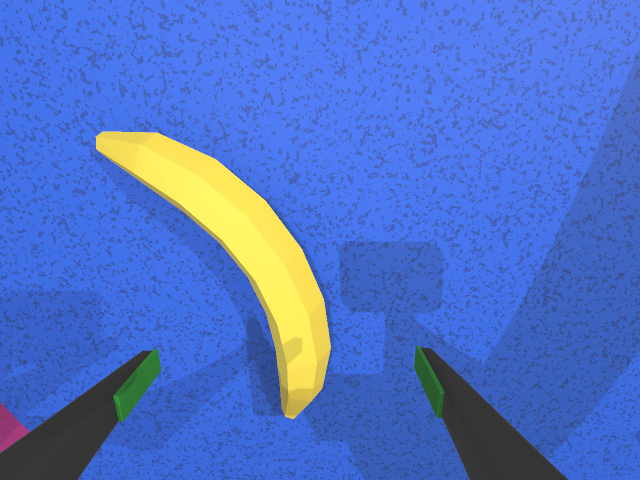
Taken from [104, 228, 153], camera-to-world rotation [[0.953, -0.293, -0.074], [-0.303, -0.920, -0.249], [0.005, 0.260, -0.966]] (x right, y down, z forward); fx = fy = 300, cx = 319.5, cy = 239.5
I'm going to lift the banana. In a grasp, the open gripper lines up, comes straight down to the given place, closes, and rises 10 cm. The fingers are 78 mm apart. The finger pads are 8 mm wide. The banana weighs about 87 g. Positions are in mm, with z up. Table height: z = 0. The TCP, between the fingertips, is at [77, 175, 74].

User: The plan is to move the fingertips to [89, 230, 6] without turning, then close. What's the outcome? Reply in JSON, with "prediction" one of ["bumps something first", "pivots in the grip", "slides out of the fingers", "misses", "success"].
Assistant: {"prediction": "bumps something first"}

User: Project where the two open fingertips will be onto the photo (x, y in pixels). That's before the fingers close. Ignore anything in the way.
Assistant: [206, 165] and [370, 164]

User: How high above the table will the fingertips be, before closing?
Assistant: 6 mm

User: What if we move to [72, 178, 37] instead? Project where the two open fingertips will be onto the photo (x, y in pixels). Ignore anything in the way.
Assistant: [191, 300] and [374, 298]

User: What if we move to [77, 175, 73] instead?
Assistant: [162, 356] and [413, 354]

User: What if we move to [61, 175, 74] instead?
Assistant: [114, 372] and [365, 369]
